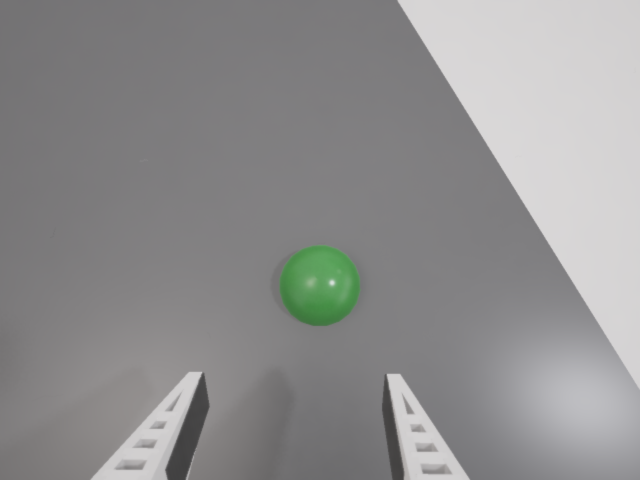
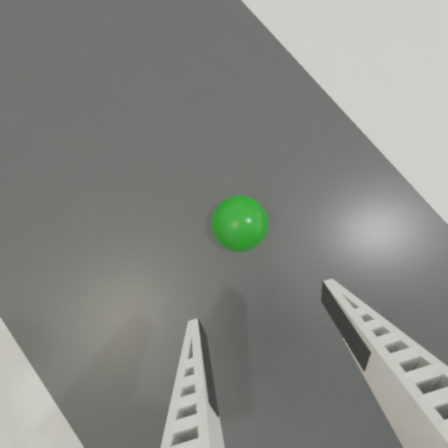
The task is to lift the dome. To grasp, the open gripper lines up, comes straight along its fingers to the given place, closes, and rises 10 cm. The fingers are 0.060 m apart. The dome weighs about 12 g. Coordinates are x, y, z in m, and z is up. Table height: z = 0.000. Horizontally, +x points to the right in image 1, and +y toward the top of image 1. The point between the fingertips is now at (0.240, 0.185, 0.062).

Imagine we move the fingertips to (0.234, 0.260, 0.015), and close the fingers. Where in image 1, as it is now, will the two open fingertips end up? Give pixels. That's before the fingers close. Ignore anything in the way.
(234, 231) and (351, 231)

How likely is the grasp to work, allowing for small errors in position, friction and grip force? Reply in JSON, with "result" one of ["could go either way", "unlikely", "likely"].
{"result": "unlikely"}
